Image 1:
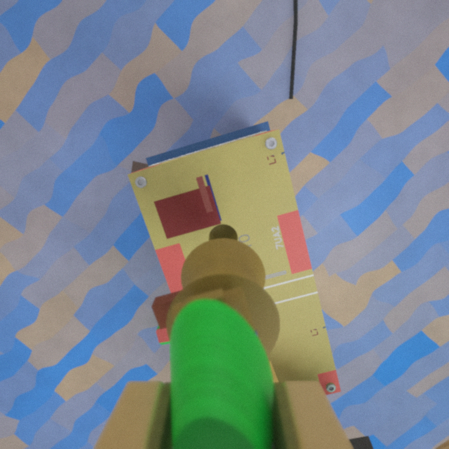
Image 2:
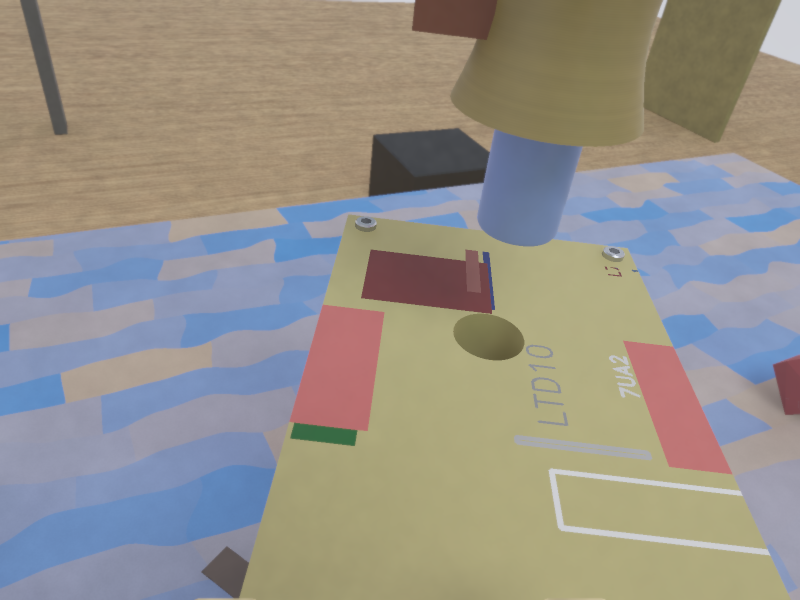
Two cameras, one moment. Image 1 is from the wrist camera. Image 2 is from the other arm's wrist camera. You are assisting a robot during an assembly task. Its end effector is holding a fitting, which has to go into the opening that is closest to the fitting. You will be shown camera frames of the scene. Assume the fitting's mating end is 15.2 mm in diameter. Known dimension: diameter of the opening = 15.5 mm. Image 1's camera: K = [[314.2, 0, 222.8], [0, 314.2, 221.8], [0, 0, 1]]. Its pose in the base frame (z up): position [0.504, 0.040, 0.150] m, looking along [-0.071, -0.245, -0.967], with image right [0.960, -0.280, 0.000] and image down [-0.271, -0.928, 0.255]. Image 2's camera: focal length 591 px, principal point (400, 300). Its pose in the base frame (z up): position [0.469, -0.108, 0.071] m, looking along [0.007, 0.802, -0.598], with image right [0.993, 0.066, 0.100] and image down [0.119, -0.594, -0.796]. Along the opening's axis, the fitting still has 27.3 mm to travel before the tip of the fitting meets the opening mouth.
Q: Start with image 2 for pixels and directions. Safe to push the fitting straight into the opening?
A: Yes. It's lined up and straight, so push it straight in.
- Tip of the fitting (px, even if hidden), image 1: (223, 257)
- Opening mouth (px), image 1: (223, 238)
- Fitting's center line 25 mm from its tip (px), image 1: (223, 281)
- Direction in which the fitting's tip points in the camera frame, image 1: [0.00, -0.26, 0.97]
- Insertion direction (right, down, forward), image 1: [0.00, -0.26, 0.97]
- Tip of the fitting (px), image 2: (516, 226)
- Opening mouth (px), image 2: (488, 335)
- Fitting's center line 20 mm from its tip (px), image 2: (541, 122)
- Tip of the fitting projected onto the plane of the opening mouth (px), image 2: (488, 335)
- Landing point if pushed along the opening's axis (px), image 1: (223, 238)
